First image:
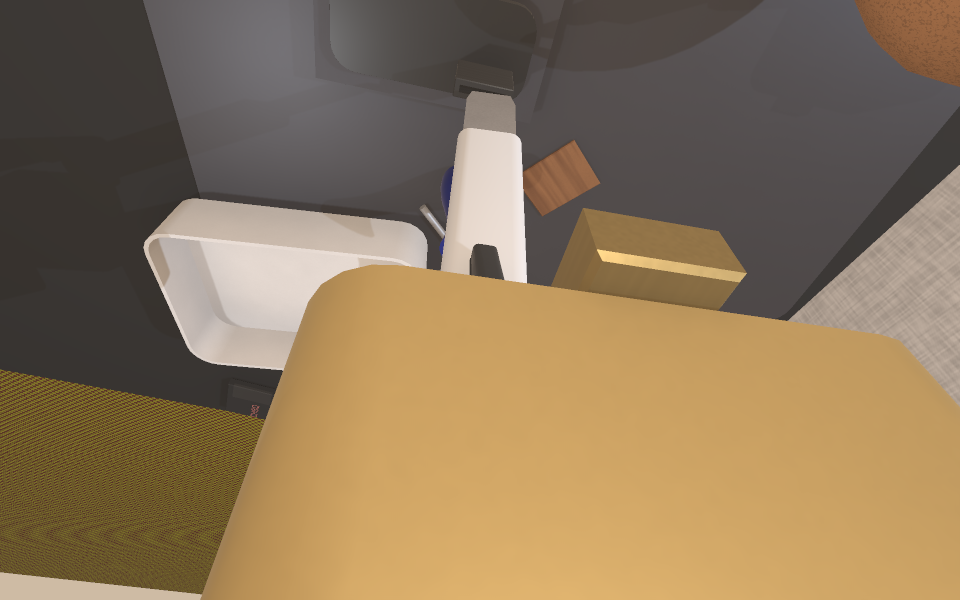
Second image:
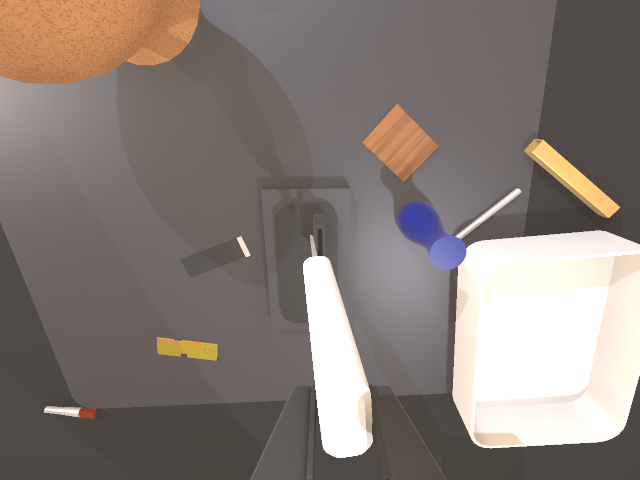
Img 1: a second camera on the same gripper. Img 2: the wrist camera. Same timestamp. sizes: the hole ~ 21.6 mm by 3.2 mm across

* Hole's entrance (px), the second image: [319, 245]
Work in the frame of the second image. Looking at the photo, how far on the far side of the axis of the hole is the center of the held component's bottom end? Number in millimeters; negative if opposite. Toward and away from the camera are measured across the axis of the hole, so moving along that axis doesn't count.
-2.4
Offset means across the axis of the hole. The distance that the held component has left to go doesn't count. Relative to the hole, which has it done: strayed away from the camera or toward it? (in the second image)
toward
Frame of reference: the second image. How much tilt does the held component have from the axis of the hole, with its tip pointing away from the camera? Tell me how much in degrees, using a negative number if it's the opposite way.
+0.8
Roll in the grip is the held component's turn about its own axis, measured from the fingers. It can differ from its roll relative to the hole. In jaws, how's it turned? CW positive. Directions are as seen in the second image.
-4.4°
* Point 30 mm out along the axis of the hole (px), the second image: [318, 265]
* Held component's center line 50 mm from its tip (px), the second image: [320, 288]
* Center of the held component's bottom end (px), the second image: [312, 248]
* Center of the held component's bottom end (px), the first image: [491, 94]
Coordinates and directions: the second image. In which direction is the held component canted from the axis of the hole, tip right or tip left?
Left
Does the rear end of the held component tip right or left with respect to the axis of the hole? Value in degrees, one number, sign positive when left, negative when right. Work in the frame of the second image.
-6.0
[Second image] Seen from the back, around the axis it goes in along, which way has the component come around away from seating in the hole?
Counterclockwise
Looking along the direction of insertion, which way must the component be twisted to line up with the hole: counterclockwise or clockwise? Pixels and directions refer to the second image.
clockwise
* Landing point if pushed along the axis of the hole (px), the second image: [312, 241]
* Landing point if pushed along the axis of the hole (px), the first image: [491, 85]
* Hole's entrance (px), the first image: [483, 93]
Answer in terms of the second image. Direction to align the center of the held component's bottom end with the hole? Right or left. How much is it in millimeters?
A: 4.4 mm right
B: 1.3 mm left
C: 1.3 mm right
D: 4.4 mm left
A
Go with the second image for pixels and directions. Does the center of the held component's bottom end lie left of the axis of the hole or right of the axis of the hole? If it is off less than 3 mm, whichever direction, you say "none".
Left
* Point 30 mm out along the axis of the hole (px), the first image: [482, 120]
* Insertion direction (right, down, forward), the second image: [0.02, -0.34, 0.94]
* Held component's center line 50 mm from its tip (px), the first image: [488, 160]
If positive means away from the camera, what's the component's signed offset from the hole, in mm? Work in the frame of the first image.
-3.6 mm
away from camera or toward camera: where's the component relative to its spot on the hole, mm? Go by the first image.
toward camera, 3.6 mm
